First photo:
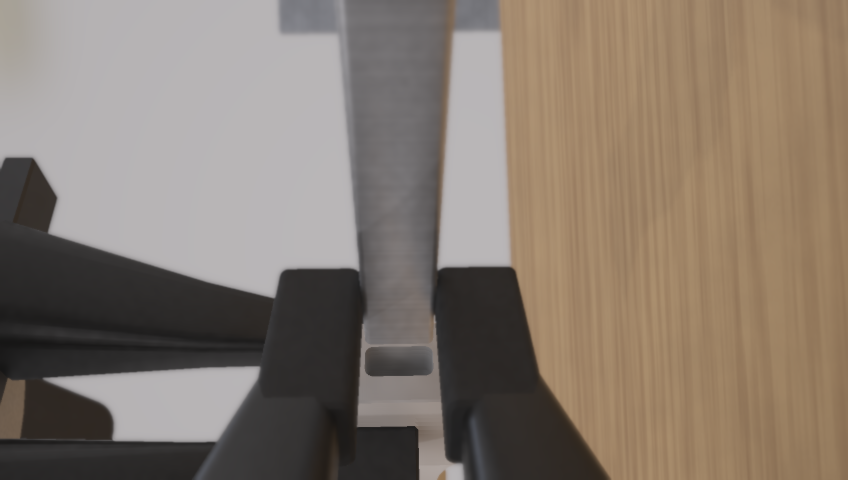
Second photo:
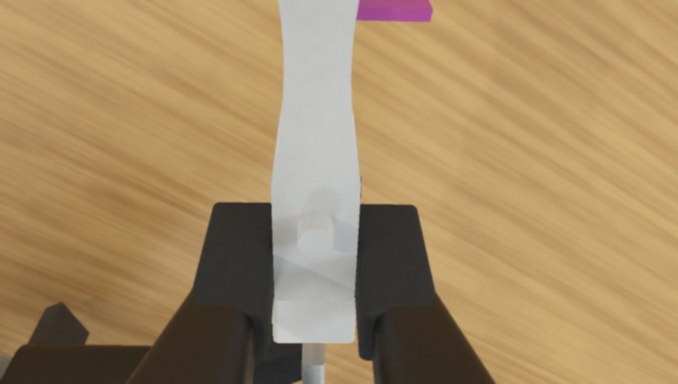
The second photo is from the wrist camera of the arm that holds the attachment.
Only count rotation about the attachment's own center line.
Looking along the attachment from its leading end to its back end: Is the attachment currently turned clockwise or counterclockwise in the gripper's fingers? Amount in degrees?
0 deg
